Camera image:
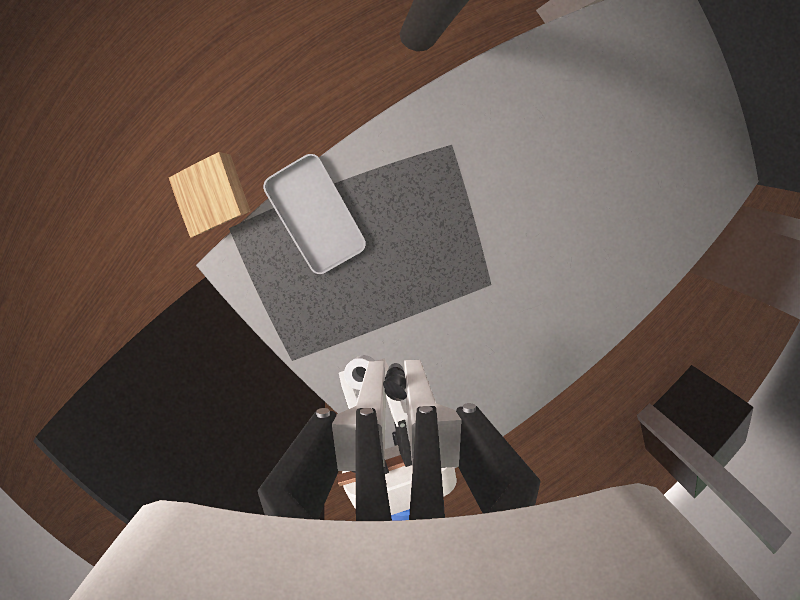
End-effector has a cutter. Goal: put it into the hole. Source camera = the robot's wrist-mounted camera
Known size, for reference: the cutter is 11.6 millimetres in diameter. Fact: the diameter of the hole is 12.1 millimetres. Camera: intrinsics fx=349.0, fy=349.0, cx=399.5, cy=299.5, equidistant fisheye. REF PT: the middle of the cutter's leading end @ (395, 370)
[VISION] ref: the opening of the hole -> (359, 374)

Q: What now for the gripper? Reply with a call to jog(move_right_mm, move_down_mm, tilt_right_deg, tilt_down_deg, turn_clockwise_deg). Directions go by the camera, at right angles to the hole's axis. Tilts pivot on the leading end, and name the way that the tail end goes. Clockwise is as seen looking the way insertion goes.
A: jog(-27.2, 3.2, 1, 2, 0)
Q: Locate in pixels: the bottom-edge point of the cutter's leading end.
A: (395, 376)
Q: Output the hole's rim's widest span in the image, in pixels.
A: 16
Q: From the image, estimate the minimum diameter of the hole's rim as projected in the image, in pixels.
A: 15
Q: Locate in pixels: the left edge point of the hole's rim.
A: (351, 374)
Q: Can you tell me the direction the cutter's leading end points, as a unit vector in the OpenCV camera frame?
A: [-0.01, 0.14, 0.99]
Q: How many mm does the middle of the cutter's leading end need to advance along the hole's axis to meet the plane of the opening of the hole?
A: Unclear when looking along the axis: roughly 0 to 24 mm. A side view would help.
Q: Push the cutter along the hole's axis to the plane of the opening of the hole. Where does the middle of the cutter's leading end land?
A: (395, 370)
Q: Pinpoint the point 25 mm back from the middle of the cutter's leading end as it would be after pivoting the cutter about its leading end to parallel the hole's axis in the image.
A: (396, 374)
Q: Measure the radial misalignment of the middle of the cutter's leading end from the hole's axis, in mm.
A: 27.4
